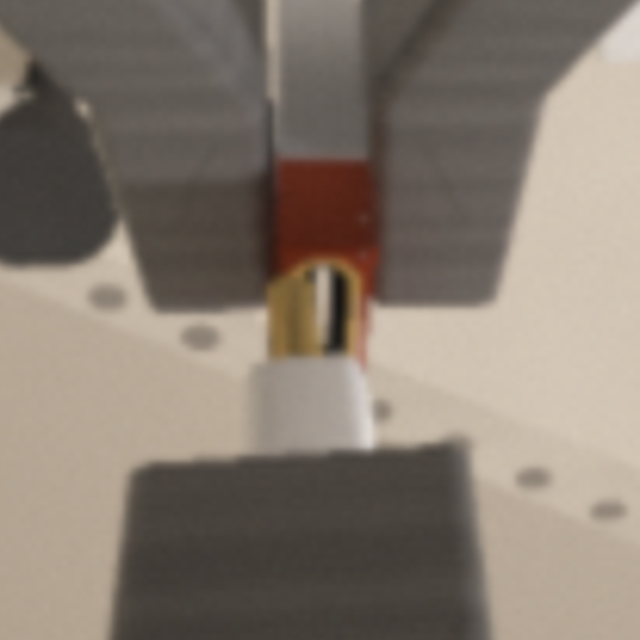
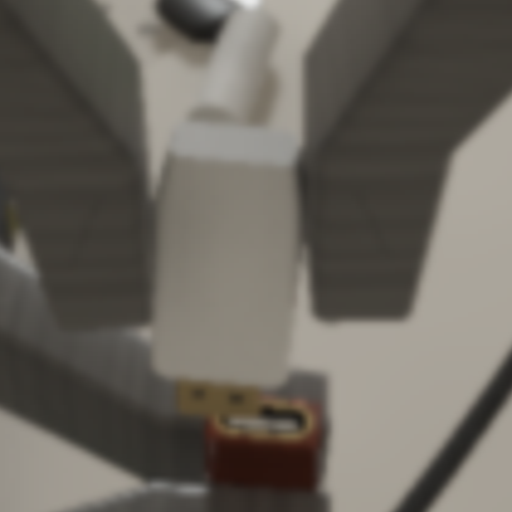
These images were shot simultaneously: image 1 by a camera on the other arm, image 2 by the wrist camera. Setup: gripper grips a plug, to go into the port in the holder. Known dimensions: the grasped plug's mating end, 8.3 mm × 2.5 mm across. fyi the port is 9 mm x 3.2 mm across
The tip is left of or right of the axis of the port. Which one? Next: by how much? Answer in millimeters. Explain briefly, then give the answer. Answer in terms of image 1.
Tip at (289, 319), port at (322, 317)
Gap along the axis ≈ 4.0 mm
Pushed straight in, it lands at (289, 267)
Its miss has a component of 32.4 px left
Scale that way ≈ 17.0 px/mm
Offset = 32.4 / 17.0 = 1.9 mm
So: left, 1.9 mm
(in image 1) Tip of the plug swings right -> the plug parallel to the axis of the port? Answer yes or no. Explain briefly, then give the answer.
Tip at (289, 319)
10 mm back along its center line: (308, 475)
If it were straight, that would be at (290, 468)
The difference has a component of 17.4 px right
At about 19.68 px/mm, that's 17.4 / 19.68 = 0.9 mm
Its back end leans asin(0.9 / 10) = 5° that way, so its tip points left
So: yes
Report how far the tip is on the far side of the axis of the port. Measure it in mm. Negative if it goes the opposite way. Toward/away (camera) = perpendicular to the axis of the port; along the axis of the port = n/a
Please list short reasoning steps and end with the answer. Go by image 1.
Image 1: tip at (289, 319), port at (322, 317)
Image 2: tip at (217, 408), port at (263, 418)
Let g be the gap along the axis, d the offset away from image 1's camera, and s the offset to the right in image 1
s ≈ -1.9 mm
In image 1 it looks 0.1 mm out along the axis: 0.75 g + 0.67 d + 0.01 s = 0.1
In image 2 it looks -4.4 mm across the axis (right is positive): 1.0 d + 0.05 s = -4.4
Solving: g = 4.0 mm, d = -4.3 mm
So: -4.3
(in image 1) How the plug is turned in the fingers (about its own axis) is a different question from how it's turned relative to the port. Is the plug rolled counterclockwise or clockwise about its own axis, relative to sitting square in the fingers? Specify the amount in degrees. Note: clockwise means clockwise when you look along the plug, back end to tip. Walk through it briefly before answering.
Across its tip, its midline runs from (267, 321) to (312, 318)
Square in the fingers, that would run from (267, 322) to (311, 316)
So it's rolled about 6° clockwise
So: clockwise, 6°
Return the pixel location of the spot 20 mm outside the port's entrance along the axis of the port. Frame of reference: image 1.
(331, 621)
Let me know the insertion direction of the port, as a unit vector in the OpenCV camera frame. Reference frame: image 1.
[0.00, -0.61, 0.79]
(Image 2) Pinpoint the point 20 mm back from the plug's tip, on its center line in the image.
(227, 257)
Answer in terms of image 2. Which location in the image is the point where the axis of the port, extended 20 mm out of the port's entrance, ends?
(260, 287)
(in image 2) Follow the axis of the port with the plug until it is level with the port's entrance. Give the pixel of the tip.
(219, 433)
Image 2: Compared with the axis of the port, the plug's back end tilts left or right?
right
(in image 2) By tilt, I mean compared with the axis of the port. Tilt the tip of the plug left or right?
Right
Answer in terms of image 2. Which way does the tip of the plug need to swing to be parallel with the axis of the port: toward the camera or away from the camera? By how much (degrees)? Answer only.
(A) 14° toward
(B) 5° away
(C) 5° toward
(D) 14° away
B
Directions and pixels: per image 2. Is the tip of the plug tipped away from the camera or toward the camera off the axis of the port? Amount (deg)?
toward, 5°
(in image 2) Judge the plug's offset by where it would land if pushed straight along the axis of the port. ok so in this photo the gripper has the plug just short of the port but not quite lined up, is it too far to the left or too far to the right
too far to the left
